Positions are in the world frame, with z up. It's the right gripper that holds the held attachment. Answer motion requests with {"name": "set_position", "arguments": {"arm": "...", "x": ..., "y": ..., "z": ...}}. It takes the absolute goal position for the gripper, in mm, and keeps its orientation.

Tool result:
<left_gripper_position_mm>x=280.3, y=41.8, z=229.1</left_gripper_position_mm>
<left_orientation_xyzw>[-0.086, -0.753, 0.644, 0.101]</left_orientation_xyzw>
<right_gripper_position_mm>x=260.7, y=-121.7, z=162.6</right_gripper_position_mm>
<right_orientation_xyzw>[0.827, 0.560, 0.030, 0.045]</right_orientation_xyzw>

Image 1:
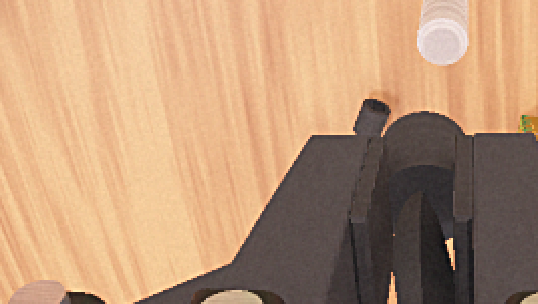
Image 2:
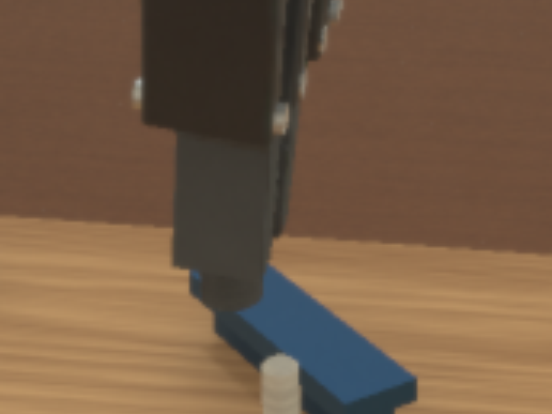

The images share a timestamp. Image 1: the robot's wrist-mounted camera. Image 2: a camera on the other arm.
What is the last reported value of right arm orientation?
[0.827, 0.560, 0.030, 0.045]
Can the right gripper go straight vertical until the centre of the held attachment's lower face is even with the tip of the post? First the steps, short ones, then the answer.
Now at x=260.7, y=-121.7, z=162.6
Move by x=0.0, y=0.0, z=-11.7
x: 260.7 + 0.0 = 260.7
y: -121.7 + 0.0 = -121.7
z: 162.6 - 11.7 = 150.9
Answer: {"name": "set_position", "arguments": {"arm": "right", "x": 260.7, "y": -121.7, "z": 150.9}}
